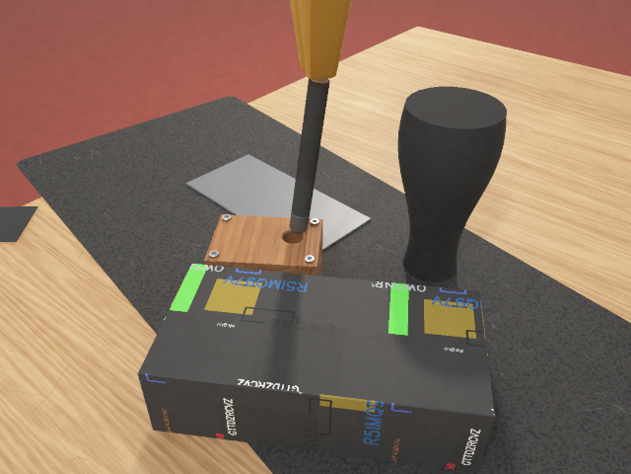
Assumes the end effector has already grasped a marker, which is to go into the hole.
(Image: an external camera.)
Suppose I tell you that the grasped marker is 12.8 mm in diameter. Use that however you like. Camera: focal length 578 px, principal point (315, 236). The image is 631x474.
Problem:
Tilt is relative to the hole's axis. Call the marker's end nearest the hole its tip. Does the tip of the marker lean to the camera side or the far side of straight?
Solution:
It leans to the camera side, by 2.2°.

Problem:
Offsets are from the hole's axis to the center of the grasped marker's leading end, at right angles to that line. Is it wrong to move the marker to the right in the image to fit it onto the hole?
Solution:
Yes

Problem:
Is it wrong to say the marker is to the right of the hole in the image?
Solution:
No

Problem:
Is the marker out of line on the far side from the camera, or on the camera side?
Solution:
On the far side from the camera, 7.7 mm.

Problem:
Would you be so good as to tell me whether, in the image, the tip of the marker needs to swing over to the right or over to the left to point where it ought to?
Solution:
It needs to swing 7.5° over to the right.

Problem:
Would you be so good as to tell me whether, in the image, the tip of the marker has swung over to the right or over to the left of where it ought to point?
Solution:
It has swung 7.5° over to the left.
